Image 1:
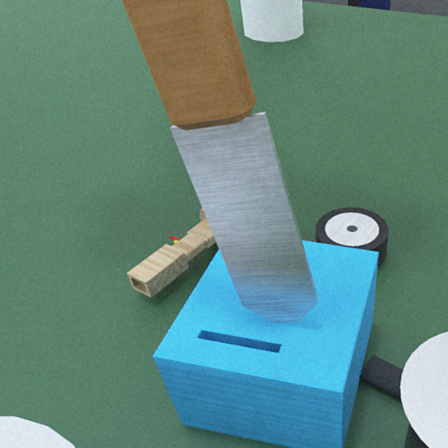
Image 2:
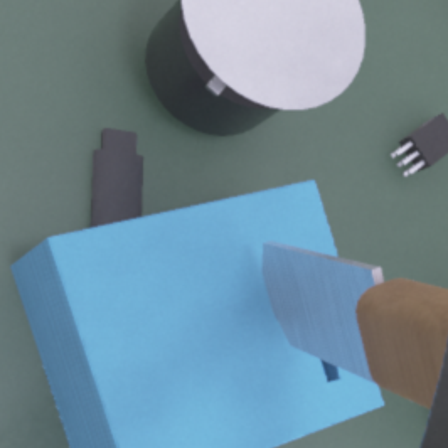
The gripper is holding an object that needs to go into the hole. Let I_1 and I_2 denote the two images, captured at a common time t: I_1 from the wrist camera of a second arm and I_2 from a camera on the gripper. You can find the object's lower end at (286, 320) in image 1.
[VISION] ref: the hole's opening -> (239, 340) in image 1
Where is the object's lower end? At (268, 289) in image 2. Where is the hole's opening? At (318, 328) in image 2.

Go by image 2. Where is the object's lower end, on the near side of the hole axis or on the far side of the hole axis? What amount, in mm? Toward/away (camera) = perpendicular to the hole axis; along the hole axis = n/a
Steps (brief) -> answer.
Image 2: leading end at (268, 289), hole at (318, 328)
Image 1: leading end at (286, 320), hole at (239, 340)
Let g be the gap along the axis, d the offset away from image 2's camera, and s the offset downward in image 2
s ≈ -12.7 mm
In image 2 it looks -9.3 mm out along the axis: 0.43 g + 0.9 d + 0.05 s = -9.3
In image 1 it looks 3.0 mm out along the axis: 0.65 g - 0.66 d + 0.39 s = 3.0
Solving: g = 1.7 mm, d = -10.4 mm
So: near side, 10.4 mm

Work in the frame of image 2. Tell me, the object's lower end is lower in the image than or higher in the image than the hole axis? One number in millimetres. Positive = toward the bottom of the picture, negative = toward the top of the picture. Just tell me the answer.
-12.7

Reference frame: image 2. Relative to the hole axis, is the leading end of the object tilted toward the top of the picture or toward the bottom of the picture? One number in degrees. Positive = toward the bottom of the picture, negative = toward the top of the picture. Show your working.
Leading end at (268, 289)
50 mm back along its center line: (354, 319)
If it were straight, that would be at (361, 258)
The difference has a component of 56.6 px toward the bottom of the picture
At about 4.81 px/mm, that's 56.6 / 4.81 = 11.8 mm
Its back end leans asin(11.8 / 50) = 14° that way, so its leading end points toward the top of the picture
So: -14

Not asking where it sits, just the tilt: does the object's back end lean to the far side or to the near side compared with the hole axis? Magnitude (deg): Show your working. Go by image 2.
Leading end at (268, 289)
50 mm back along its center line: (354, 319)
If it were straight, that would be at (361, 258)
The difference has a component of 21.2 px to the near side
At about 4.31 px/mm, that's 21.2 / 4.31 = 4.9 mm
Its back end leans asin(4.9 / 50) = 6° that way, so its leading end points to the far side
So: near side, 6 degrees

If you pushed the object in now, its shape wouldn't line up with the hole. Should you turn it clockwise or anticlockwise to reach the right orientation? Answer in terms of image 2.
Turn it clockwise.
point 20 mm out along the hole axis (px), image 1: (229, 297)
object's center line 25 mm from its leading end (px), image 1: (264, 258)
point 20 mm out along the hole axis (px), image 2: (353, 320)
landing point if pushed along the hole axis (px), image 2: (266, 290)
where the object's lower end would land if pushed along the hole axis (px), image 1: (286, 324)

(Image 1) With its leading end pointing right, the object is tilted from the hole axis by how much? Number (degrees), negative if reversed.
+10
